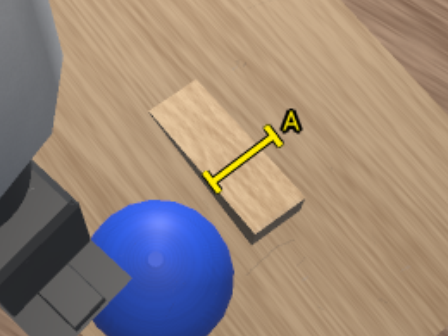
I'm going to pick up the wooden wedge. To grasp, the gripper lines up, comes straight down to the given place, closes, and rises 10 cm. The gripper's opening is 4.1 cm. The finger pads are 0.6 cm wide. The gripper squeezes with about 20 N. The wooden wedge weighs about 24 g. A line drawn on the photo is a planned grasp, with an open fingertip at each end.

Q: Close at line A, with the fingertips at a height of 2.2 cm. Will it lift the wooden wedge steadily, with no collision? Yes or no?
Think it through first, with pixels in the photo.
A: Open fingertips: (212, 182) and (273, 135)
Way in: clear.
Between the pads: nothing. They close 0.5 cm short of it.
Answer: No
